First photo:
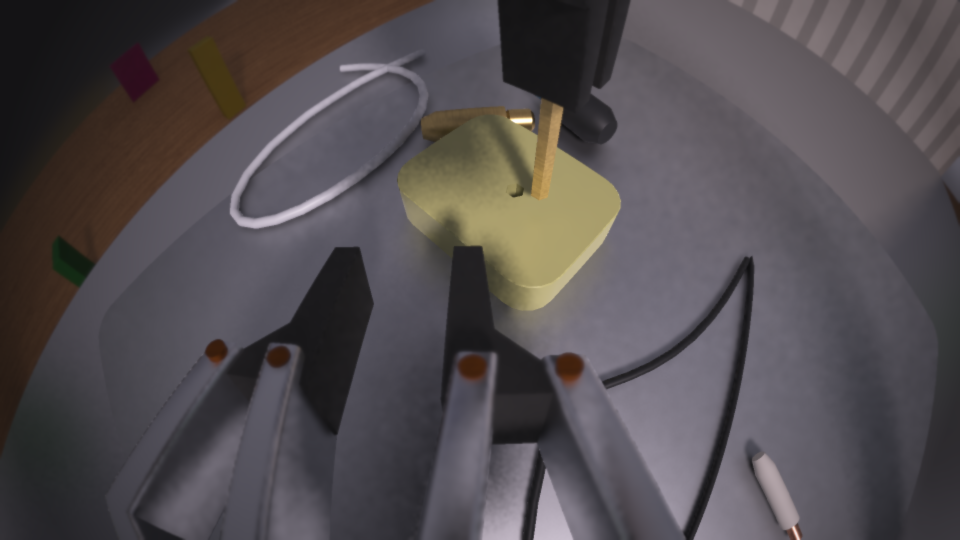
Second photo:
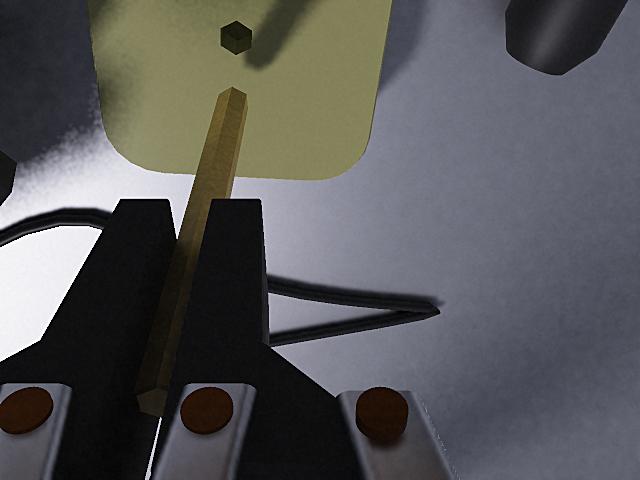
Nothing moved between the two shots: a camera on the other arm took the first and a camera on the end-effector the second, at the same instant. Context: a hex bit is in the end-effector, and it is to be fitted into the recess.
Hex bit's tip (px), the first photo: [539, 193]
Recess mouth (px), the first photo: [515, 190]
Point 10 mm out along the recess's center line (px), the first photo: [517, 171]
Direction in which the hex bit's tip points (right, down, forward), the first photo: [0.04, 0.43, 0.90]
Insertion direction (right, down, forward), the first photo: [0.01, 0.46, 0.89]
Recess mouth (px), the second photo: [236, 38]
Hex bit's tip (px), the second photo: [233, 100]
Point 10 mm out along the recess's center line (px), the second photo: [233, 58]
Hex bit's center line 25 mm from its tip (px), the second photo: [217, 166]
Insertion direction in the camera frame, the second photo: [-0.06, -0.63, 0.77]
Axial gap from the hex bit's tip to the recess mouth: 7 mm
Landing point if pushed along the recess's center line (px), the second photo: [235, 85]
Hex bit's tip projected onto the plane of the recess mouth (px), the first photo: [537, 206]
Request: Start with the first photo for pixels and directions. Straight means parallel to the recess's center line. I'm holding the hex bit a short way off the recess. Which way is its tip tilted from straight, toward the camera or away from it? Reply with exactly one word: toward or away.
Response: away
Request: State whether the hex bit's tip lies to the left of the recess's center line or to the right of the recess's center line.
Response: Right
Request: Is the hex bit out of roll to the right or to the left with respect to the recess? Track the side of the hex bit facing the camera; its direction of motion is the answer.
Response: Right
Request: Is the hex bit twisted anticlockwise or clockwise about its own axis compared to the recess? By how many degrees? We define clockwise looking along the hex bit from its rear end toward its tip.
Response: Anticlockwise, 6°
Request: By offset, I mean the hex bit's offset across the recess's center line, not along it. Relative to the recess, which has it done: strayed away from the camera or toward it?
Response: toward
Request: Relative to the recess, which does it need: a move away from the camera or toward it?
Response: away
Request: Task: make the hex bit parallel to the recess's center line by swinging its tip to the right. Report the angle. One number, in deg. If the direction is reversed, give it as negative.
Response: -2
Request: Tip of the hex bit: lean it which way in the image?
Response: Left
